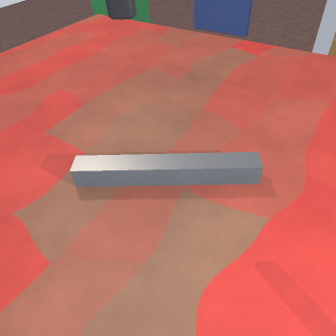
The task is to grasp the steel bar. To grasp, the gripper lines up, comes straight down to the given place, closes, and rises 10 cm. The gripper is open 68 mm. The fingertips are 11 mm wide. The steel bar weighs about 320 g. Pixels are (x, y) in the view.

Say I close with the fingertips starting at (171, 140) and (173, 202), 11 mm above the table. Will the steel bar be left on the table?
No.
